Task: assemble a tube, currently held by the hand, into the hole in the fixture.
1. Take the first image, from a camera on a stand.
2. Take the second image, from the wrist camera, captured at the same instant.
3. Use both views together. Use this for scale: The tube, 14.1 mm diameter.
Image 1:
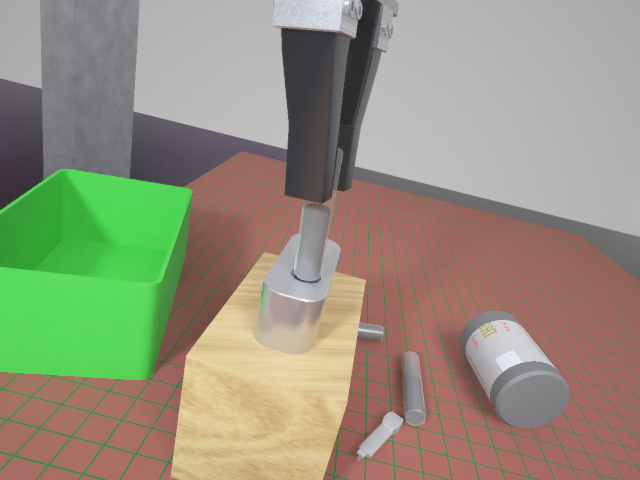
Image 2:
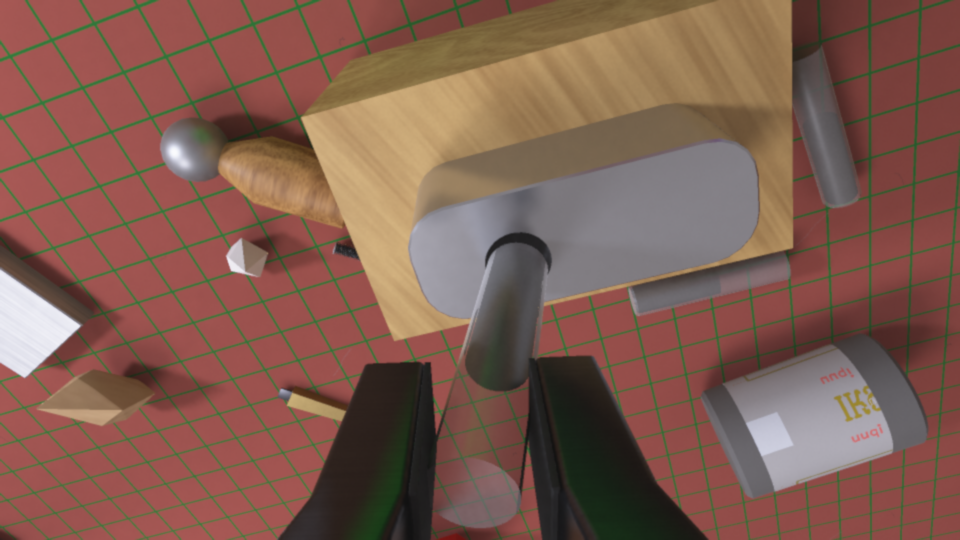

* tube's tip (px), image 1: (307, 273)
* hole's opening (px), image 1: (305, 275)
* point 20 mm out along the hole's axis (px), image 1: (314, 239)
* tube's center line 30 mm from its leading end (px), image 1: (315, 222)
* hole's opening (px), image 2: (518, 262)
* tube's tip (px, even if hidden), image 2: (517, 267)
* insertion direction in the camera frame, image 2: [-0.02, -0.49, 0.87]
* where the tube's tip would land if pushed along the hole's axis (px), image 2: (517, 265)
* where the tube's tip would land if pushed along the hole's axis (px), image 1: (307, 275)
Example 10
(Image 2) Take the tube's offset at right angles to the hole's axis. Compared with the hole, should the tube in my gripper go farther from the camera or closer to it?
It should go closer to the camera.
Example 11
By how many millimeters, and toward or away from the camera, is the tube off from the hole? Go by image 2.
0.7 mm away from the camera.
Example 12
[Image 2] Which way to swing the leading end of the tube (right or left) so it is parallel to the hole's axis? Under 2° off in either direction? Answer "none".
left
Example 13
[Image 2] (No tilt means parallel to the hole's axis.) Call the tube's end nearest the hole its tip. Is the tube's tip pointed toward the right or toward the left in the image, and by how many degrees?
Toward the right, 10°
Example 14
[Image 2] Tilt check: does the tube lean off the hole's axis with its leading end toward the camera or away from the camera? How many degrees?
away, 2°
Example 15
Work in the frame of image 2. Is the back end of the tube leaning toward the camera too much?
Yes
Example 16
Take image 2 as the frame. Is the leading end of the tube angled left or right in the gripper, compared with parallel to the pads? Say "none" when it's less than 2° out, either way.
right
